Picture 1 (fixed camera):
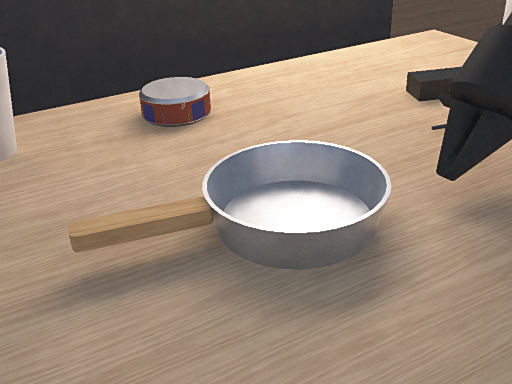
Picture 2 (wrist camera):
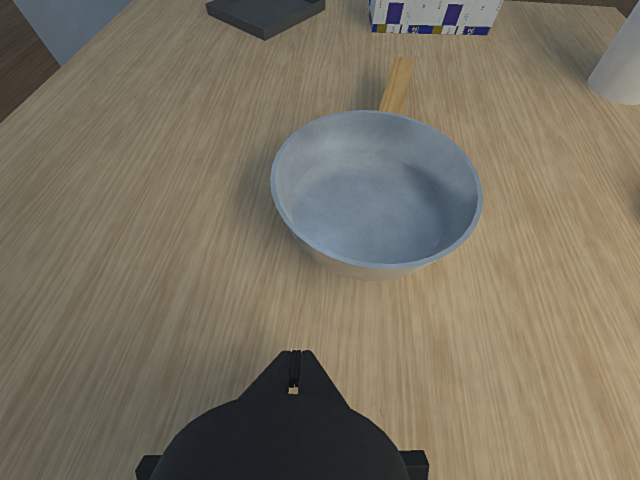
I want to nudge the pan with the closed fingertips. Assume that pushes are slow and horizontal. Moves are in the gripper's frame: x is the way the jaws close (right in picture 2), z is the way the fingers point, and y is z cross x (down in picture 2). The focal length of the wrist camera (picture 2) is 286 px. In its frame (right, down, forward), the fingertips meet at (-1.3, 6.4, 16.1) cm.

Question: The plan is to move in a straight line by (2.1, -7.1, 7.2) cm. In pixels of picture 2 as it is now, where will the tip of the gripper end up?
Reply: (328, 210)

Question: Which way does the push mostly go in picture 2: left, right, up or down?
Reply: up

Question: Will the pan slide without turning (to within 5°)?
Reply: No
